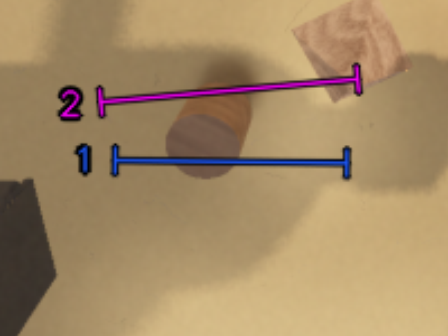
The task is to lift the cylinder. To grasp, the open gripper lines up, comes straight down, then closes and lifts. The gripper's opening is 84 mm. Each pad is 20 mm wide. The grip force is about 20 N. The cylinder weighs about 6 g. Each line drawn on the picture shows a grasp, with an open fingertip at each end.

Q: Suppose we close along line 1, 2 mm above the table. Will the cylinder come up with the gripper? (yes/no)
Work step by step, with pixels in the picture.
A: Open fingertips: (115, 160) and (346, 163)
Way in: clear.
The fingers overlap it by 21 mm from their tips.
They meet a corner or a slope.
That's too steep for friction to hold.
Answer: no
